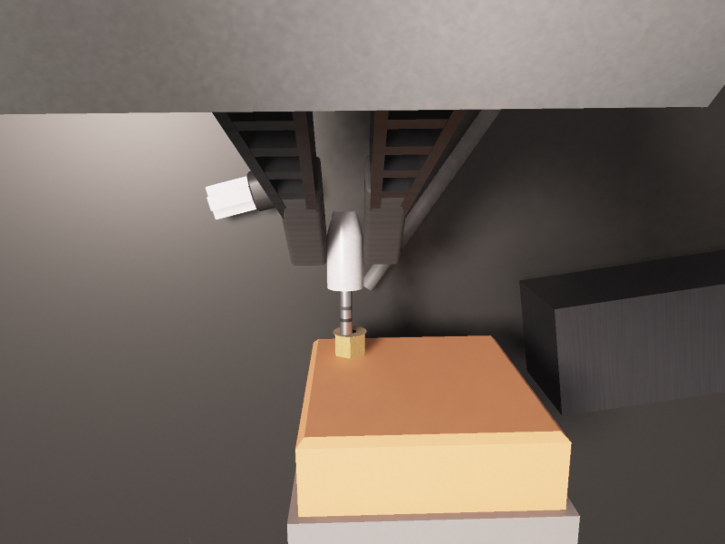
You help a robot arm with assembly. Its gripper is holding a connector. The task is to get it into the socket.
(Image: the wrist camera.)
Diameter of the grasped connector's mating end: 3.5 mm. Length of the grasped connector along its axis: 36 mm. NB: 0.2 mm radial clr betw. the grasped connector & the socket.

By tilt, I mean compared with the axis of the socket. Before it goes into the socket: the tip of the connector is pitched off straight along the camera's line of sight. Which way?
Toward the lens
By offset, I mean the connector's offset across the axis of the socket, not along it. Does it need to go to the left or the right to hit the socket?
right
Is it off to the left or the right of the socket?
left
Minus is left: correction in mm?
1.1 mm
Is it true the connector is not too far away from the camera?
Yes
